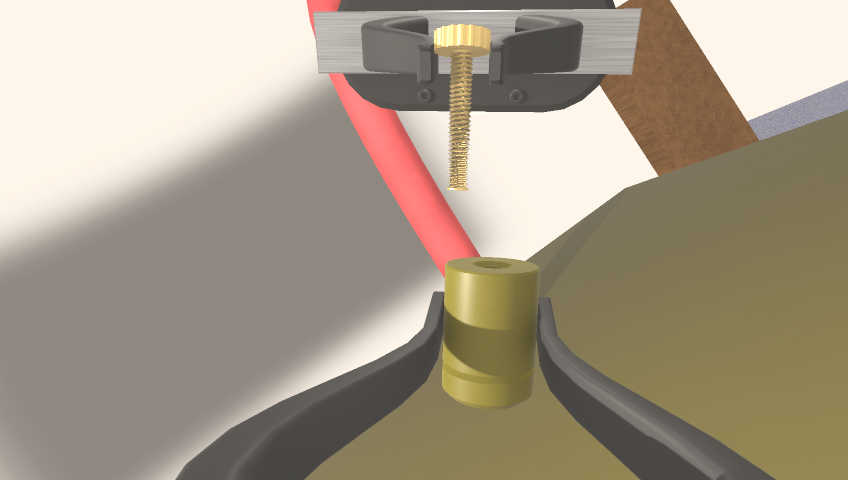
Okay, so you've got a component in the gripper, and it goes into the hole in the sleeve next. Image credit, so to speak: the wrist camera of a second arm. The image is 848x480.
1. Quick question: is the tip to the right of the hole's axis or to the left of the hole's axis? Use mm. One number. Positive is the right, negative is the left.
-8.1
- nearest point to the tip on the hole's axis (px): [495, 191]
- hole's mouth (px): [492, 264]
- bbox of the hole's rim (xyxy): [477, 261, 507, 267]
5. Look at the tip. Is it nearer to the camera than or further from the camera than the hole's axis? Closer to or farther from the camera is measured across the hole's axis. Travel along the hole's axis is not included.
further
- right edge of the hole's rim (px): [507, 265]
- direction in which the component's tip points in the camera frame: [-0.02, 0.99, 0.14]
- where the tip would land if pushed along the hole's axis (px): [455, 260]
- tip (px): [457, 189]
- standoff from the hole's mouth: 15.8 mm
